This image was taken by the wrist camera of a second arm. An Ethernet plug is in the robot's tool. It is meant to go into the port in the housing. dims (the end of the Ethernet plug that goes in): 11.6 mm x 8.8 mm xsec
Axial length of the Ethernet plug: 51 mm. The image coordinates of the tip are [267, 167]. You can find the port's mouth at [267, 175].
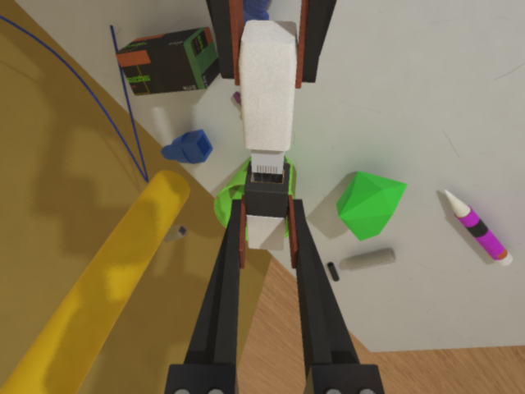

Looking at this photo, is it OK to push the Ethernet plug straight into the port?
Yes. It's lined up and straight, so push it straight in.
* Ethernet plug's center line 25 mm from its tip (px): [268, 112]
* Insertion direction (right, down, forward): [0.02, 0.62, 0.78]
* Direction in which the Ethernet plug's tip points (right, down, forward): [0.02, 0.62, 0.78]
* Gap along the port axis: 0.47 cm
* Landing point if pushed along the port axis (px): [267, 175]
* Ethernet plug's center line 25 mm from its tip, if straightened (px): [268, 112]
